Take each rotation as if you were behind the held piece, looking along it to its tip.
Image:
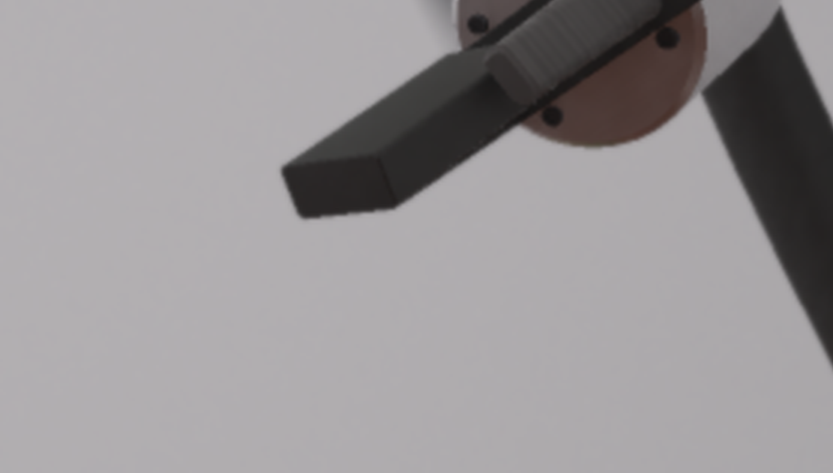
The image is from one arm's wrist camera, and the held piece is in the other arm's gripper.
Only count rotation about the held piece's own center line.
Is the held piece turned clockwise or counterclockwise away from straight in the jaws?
Counterclockwise

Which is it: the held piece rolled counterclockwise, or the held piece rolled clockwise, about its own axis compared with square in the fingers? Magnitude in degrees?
Counterclockwise, 21.7°
